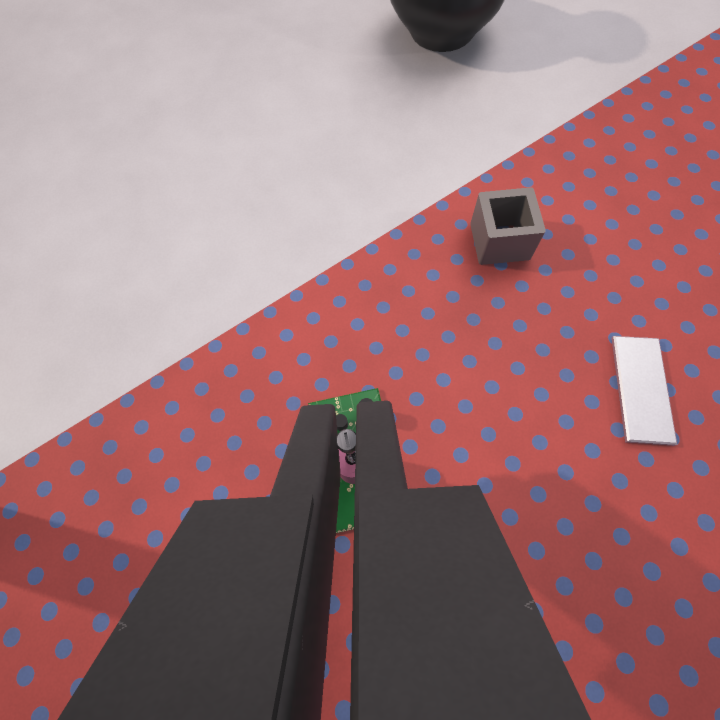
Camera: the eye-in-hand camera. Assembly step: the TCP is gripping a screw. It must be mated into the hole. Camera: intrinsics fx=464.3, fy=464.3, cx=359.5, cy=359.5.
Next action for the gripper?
It's lined up and straight, so push it straight in.
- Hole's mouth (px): (351, 458)
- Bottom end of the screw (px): (352, 457)
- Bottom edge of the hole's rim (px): (351, 464)
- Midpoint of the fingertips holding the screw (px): (348, 440)
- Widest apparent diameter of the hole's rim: 13 px
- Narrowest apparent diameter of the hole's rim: 13 px
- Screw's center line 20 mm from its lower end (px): (348, 443)
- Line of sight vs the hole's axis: 10°
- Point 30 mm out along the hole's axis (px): (344, 436)
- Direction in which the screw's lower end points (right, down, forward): [0.04, 0.38, 0.93]
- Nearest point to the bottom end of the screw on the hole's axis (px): (351, 458)
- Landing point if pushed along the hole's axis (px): (352, 457)
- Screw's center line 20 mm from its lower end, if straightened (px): (348, 444)
